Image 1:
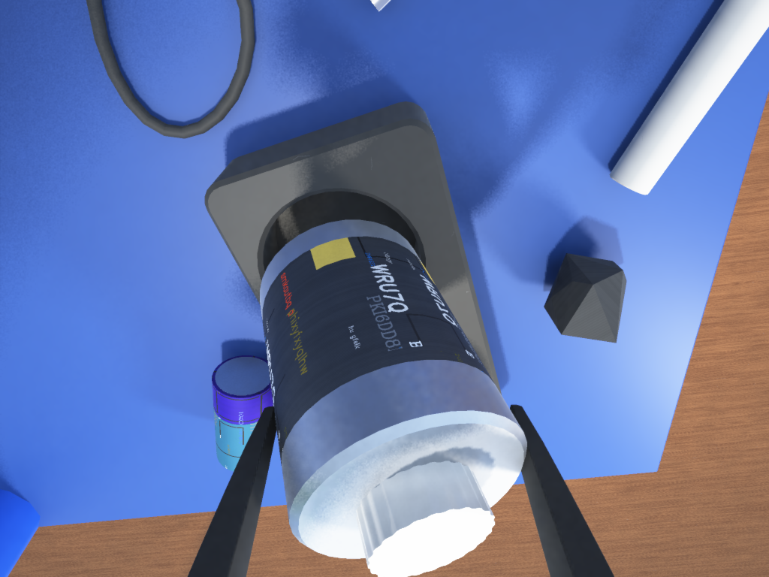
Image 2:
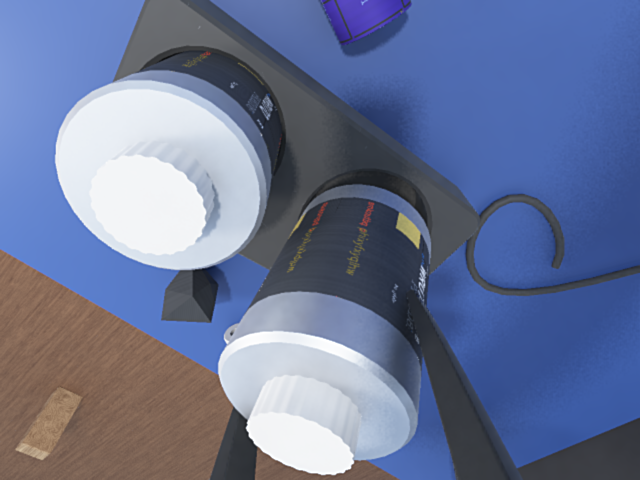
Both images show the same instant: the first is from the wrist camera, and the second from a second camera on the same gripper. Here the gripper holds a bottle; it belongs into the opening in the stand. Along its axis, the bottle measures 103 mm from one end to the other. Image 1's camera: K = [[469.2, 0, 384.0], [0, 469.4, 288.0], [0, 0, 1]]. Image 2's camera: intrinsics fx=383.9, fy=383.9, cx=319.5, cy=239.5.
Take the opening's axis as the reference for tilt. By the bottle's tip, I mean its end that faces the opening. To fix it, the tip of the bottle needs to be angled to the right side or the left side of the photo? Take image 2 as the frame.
It needs to be angled to the left side.
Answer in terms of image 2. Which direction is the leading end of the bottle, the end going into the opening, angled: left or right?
right
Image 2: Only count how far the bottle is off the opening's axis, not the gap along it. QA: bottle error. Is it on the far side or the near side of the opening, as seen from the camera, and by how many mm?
Near side, 2.0 mm
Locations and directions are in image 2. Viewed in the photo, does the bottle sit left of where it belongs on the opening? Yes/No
Yes
